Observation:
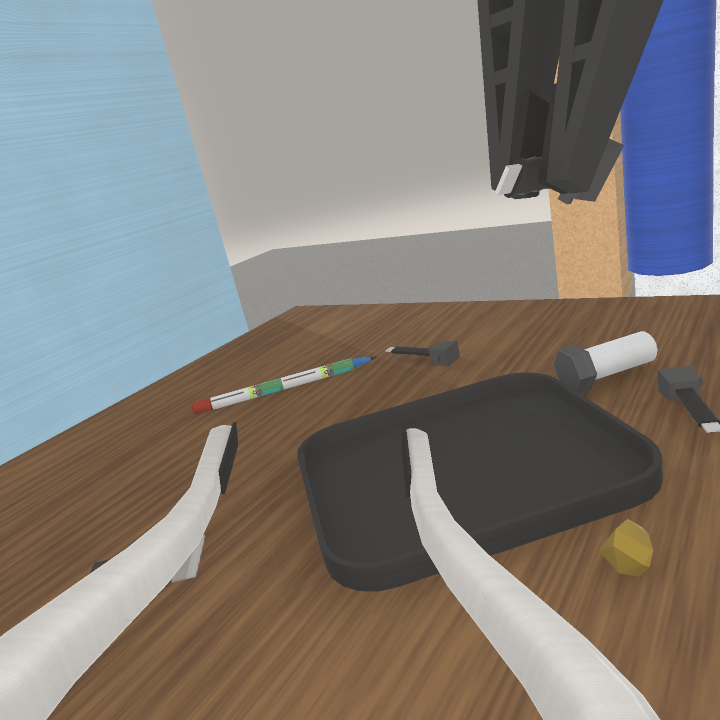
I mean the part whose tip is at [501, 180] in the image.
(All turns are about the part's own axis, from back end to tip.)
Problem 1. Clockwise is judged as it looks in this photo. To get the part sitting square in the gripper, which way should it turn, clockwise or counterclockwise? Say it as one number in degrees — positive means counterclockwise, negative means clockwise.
31.1
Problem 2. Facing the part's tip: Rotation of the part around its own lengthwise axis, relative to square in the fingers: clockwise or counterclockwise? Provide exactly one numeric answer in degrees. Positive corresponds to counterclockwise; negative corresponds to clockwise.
-31.1
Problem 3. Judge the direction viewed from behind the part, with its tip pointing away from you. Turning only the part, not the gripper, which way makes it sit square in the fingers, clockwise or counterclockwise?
Clockwise
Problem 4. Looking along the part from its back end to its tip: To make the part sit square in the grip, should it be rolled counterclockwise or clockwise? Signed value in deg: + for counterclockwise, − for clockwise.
-31.1
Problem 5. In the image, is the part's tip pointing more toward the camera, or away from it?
Toward
